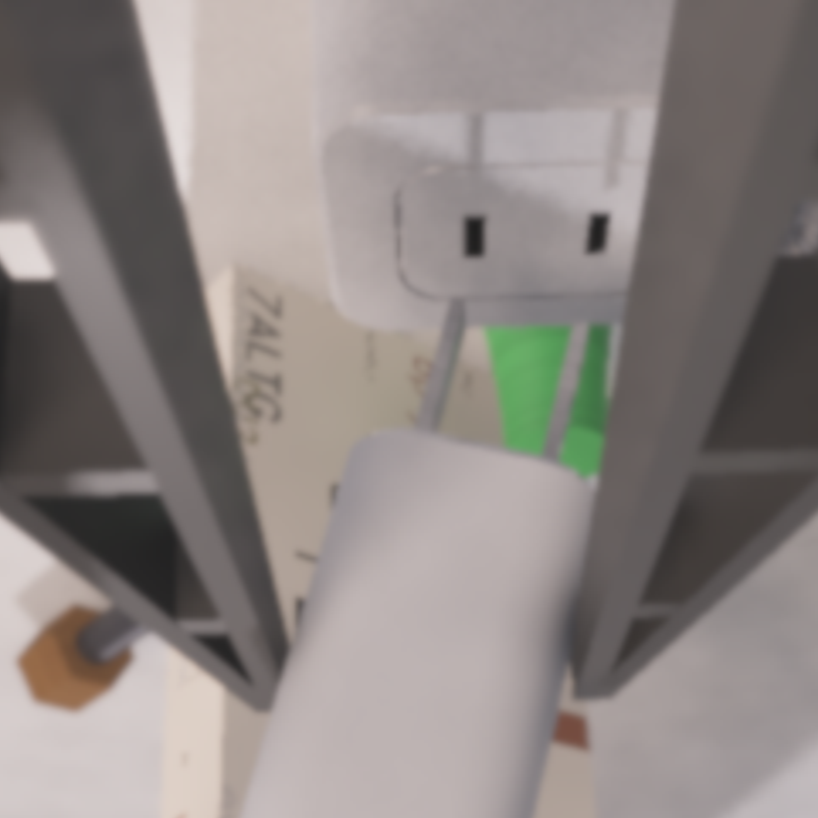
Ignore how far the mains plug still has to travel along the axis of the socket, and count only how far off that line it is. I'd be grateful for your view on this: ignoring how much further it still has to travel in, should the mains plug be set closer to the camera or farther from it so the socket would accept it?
closer
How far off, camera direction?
2.7 mm too far from the camera.
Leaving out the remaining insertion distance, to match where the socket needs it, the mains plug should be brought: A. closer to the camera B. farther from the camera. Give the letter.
A
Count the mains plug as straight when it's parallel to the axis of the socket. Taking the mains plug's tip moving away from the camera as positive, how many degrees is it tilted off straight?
2.5°
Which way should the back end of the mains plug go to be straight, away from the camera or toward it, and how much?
Away from the camera, 2.5 degrees.
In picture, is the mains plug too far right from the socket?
No
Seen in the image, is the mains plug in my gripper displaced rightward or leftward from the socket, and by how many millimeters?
Leftward, 2.4 mm
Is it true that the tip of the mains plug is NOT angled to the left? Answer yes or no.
yes
